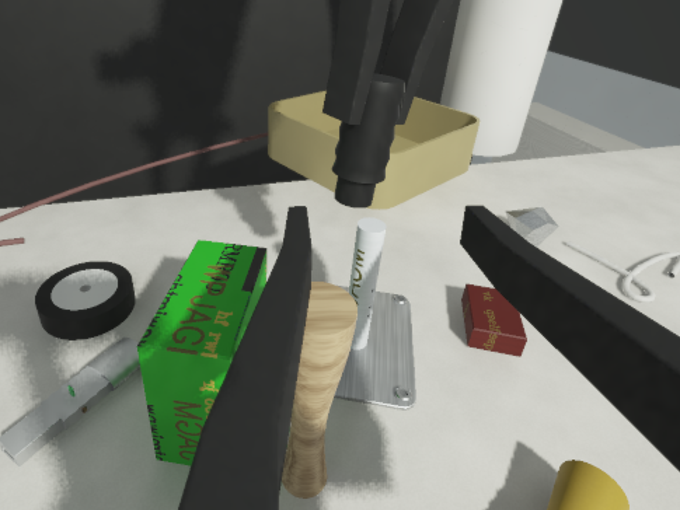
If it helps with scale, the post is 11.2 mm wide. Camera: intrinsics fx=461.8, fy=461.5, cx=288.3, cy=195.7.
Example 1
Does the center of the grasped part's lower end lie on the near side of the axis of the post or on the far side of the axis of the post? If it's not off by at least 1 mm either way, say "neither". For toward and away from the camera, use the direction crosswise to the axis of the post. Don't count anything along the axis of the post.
Far side
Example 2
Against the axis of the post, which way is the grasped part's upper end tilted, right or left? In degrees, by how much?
4 deg right
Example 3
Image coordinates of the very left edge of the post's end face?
[357, 223]
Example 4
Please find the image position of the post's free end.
[371, 225]
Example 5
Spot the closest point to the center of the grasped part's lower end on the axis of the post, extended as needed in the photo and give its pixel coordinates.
[373, 211]
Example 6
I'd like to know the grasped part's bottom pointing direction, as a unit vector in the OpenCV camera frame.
[-0.13, 0.91, 0.40]
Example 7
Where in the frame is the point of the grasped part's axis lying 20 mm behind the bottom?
[362, 153]
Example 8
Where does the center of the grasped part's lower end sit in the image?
[352, 200]
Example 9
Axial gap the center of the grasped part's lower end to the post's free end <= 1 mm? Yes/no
No
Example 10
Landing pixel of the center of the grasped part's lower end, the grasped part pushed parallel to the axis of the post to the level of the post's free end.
[351, 213]
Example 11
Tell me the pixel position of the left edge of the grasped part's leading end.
[334, 196]
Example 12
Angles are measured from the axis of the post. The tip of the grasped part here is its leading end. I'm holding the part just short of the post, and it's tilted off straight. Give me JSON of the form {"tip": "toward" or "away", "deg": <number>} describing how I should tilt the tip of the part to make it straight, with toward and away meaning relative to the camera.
{"tip": "away", "deg": 6}
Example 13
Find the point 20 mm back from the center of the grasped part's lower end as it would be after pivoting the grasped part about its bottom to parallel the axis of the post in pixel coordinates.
[358, 154]
